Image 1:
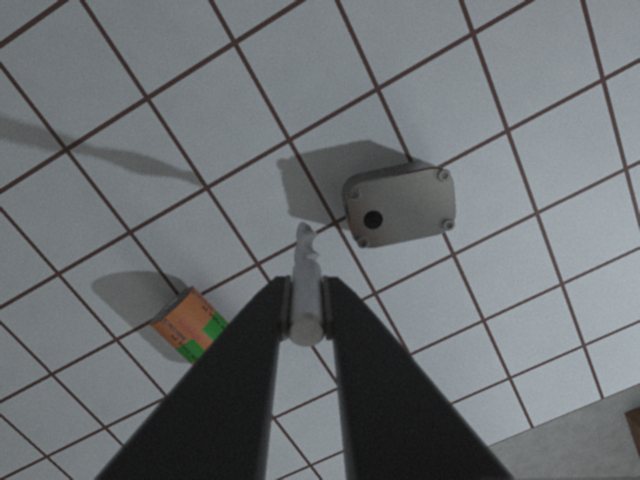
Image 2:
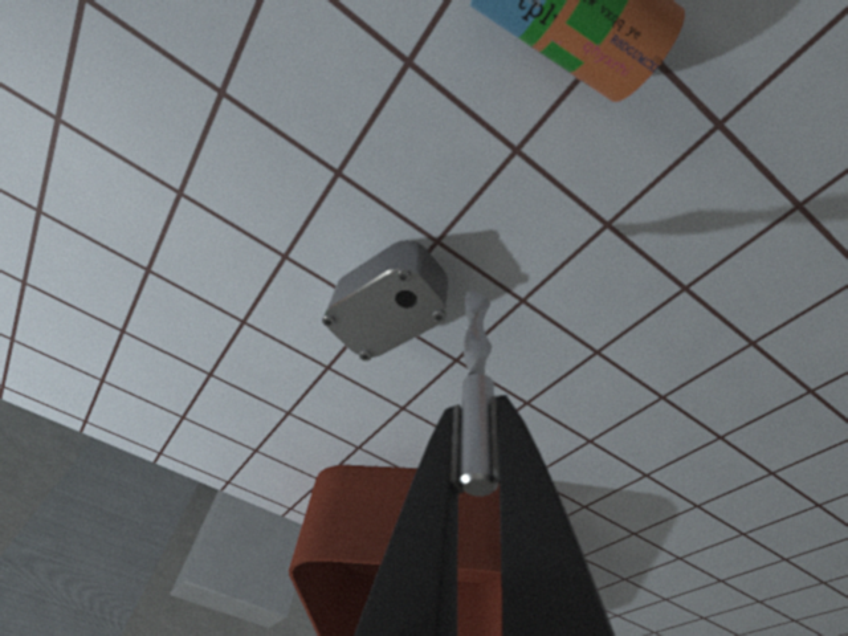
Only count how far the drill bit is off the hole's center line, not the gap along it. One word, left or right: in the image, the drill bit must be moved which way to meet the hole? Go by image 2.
left
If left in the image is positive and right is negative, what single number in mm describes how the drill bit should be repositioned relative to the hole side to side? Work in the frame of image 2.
+31 mm
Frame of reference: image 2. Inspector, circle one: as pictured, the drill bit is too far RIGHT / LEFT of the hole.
Right
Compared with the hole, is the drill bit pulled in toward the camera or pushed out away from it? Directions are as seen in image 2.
Pulled in
